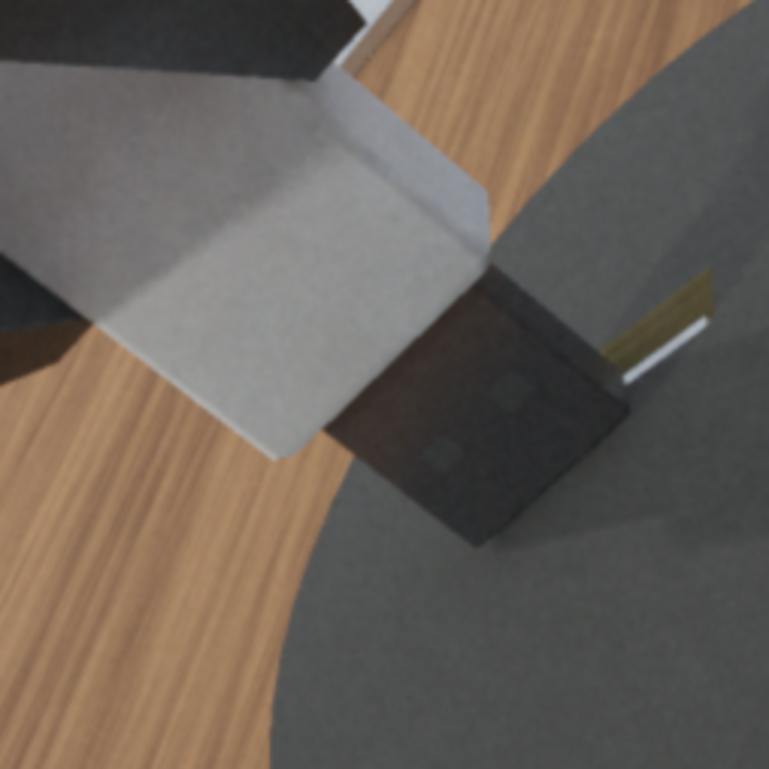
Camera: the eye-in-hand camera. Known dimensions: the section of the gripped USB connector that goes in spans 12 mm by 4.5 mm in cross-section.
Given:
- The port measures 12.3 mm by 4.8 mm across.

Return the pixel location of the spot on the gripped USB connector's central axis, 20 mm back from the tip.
(272, 239)
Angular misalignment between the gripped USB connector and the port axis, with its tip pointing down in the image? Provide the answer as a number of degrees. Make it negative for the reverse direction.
2
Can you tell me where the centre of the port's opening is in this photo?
(630, 353)
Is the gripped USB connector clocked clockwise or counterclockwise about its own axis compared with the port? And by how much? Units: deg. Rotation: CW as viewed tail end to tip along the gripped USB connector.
12° counterclockwise
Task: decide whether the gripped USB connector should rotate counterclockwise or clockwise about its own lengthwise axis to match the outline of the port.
Clockwise
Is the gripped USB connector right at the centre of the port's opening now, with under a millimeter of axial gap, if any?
Yes
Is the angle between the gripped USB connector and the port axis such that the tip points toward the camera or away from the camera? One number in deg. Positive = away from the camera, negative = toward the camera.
-2
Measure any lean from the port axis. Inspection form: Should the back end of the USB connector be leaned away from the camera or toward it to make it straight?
The back end should be leaned 2° toward the camera.
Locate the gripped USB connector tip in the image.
(551, 462)
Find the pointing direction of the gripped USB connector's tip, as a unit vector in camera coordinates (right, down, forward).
[0.75, 0.60, 0.28]
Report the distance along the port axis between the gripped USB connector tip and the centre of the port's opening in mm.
0.3 mm
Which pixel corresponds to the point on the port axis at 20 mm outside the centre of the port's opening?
(355, 136)
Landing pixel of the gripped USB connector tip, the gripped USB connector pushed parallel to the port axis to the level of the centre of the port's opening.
(555, 465)
